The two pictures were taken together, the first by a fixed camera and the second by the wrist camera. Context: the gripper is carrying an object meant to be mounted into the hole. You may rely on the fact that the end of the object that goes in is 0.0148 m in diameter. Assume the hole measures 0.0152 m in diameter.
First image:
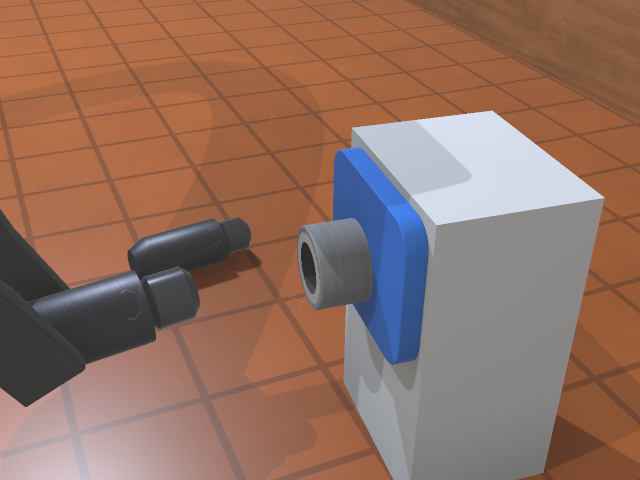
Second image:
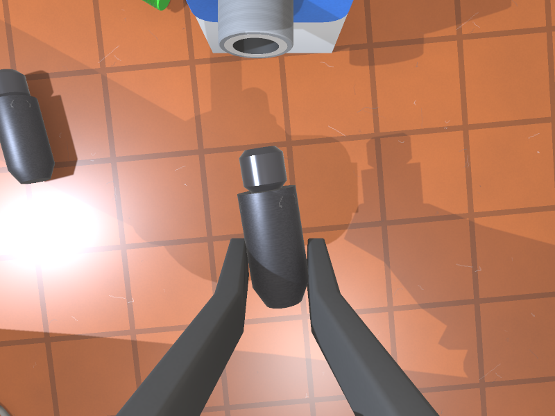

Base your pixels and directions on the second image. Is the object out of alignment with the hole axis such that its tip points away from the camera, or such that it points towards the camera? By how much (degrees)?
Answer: towards, 3°
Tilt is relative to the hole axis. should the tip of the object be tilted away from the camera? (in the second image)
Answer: yes
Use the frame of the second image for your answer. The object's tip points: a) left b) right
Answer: a
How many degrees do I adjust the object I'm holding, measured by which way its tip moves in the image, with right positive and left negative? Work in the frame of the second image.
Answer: 9°
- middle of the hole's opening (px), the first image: (308, 268)
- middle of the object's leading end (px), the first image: (193, 290)
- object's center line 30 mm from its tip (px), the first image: (83, 324)
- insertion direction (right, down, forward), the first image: [0.95, -0.15, 0.28]
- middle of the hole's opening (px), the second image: (255, 46)
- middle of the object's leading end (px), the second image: (259, 148)
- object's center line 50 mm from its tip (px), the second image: (282, 292)
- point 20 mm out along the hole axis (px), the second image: (256, 108)
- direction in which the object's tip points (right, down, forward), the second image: [-0.15, -0.98, -0.11]
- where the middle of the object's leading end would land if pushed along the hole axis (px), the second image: (259, 46)
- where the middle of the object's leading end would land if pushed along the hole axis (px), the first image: (309, 270)
